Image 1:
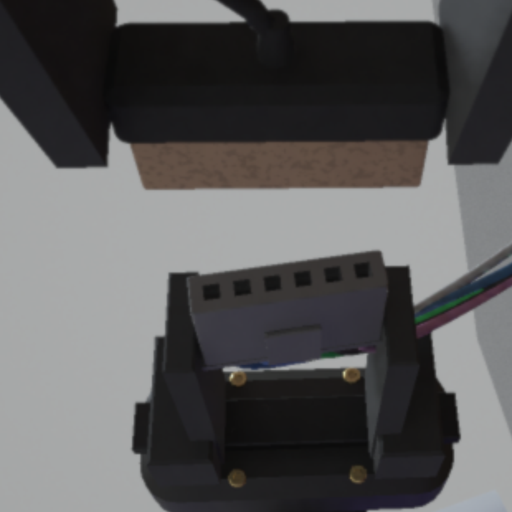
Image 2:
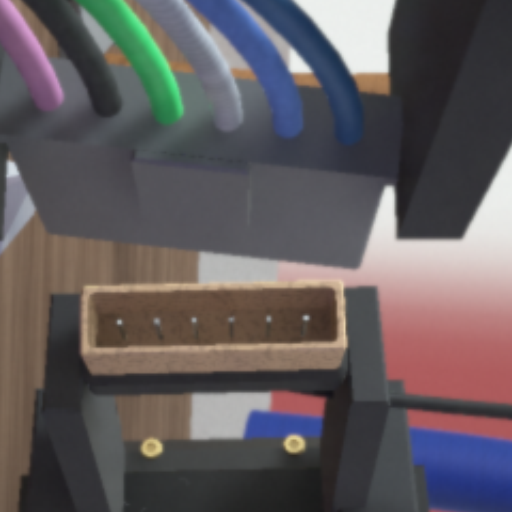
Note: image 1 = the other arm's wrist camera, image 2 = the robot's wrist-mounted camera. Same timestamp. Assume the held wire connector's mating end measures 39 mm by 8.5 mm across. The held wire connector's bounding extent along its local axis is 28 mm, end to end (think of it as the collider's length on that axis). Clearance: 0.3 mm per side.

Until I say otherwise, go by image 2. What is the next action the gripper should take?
Turn the held wire connector 8 deg anticlockwise, as seen from its tail end. Then guide it straight in.
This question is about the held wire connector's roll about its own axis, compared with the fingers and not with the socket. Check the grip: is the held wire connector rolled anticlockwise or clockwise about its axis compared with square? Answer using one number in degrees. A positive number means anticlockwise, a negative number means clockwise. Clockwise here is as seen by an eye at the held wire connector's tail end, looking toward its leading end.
-7
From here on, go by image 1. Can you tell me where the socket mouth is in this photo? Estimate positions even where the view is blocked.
[282, 158]
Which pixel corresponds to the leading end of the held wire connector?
[287, 280]
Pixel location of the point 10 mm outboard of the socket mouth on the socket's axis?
[284, 193]
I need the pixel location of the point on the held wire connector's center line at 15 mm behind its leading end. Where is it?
[289, 313]
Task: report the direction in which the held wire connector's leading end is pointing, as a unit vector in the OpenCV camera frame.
[0.00, -0.51, -0.86]
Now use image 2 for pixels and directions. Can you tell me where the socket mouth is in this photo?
[212, 317]
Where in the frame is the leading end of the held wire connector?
[206, 220]
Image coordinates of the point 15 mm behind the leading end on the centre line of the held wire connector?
[202, 170]
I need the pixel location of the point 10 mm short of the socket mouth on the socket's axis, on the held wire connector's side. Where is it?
[210, 298]
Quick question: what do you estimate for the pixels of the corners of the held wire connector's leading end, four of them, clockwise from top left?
[56, 171], [366, 206], [360, 271], [44, 234]
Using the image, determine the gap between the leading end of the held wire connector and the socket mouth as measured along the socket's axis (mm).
41.5 mm
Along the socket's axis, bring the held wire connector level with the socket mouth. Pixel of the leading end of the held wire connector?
[214, 317]
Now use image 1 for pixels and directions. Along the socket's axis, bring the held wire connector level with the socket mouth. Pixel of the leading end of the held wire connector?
[280, 158]
